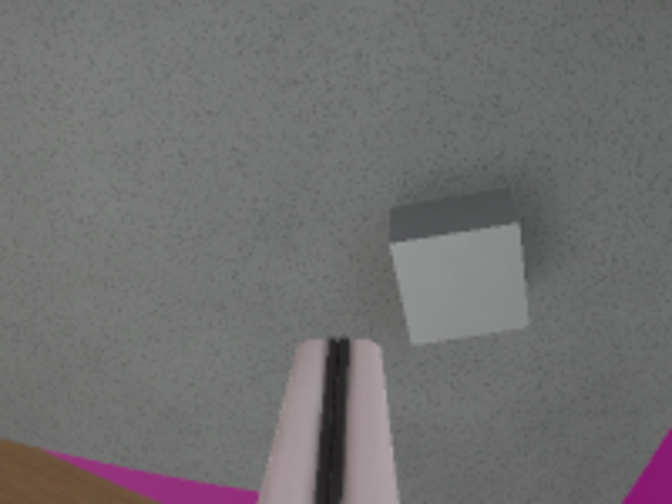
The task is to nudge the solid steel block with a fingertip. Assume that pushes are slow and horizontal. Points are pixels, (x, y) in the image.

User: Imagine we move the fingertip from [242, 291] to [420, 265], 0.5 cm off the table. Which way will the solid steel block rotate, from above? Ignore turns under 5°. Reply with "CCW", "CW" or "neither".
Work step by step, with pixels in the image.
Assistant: In the image, it goes mostly right.
The center of mass is at [460, 268]. Projected to the push's height, it's at [458, 259].
The push's line passes through the center of mass.
Pushing right, through the center of mass, slides it with almost no turn.
Answer: neither
